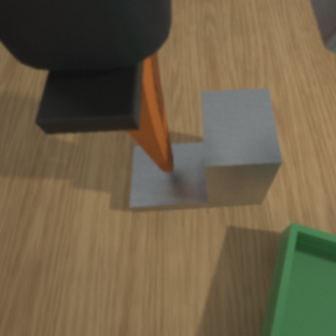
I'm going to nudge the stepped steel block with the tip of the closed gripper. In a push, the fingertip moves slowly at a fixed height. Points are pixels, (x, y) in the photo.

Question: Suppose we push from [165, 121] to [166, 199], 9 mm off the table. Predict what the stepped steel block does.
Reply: It slides, and turns counterclockwise by about 45° (seen from above).
